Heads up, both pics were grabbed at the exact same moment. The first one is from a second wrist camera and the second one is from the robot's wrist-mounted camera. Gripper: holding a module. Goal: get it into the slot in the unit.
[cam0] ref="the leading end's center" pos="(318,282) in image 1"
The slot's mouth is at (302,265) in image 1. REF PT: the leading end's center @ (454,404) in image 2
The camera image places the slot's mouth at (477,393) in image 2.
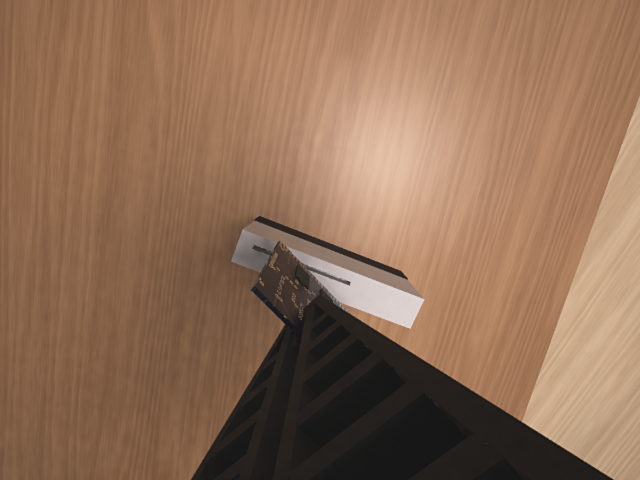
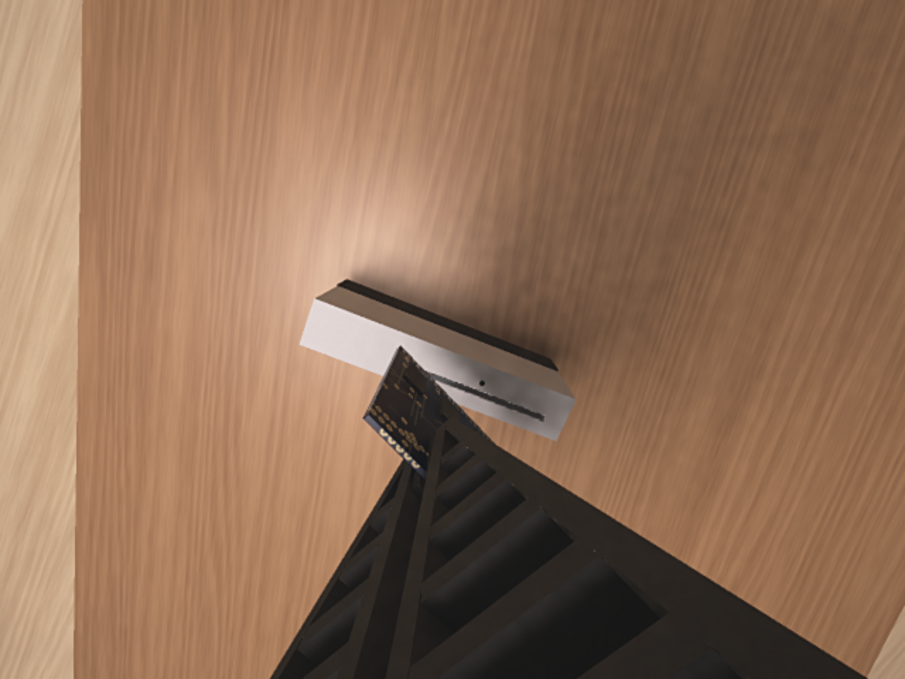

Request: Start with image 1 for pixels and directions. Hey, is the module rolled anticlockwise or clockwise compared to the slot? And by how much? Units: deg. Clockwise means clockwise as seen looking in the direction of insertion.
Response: Clockwise, 26°
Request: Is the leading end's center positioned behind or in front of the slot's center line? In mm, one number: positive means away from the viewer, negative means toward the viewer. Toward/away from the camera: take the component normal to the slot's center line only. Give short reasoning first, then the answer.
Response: Image 1: leading end at (318,282), slot at (302,265)
Image 2: leading end at (454,404), slot at (477,393)
Let g be the gap along the axis, d the offset away from image 1's camera, and s the offset to the right in image 1
s ≈ 8.2 mm
In image 1 it looks 6.3 mm out along the axis: 0.27 g + 0.96 d - 0.09 s = 6.3
In image 2 it looks 2.7 mm out along the axis: 0.35 g - 0.92 d - 0.19 s = 2.7
Solving: g = 18.1 mm, d = 2.2 mm
=> +2.2
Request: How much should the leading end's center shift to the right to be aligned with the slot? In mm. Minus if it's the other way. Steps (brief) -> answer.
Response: Leading end at (318,282), slot at (302,265)
Gap along the axis ≈ 18.1 mm
Pushed straight in, it lands at (318,271)
Its miss has a component of 16.5 px to the right
Scale that way ≈ 2.02 px/mm
Offset = 16.5 / 2.02 = 8.2 mm
=> -8.2
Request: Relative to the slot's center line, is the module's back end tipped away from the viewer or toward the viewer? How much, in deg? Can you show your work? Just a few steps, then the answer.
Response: If it were straight, the module would be seen about 18° from end-on
It's seen about 20° from end-on
Its back end leans 20 - 18 = 2° away from the viewer, so its leading end points toward the viewer
=> Away, 2°
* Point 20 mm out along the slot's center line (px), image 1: (300,277)
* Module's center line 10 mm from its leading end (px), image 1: (318,291)
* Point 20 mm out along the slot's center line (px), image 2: (480,416)
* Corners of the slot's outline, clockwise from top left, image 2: (410,365), (544,416), (542,420), (408,370)
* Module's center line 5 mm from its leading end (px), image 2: (454,410)
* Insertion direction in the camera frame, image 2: [0.01, -0.24, 0.97]
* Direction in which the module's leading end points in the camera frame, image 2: [0.00, -0.22, 0.98]
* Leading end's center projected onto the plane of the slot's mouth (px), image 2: (454,385)
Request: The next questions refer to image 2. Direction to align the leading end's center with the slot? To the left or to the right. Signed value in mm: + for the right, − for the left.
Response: +7.8
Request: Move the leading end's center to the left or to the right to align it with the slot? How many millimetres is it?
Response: Right, 7.8 mm
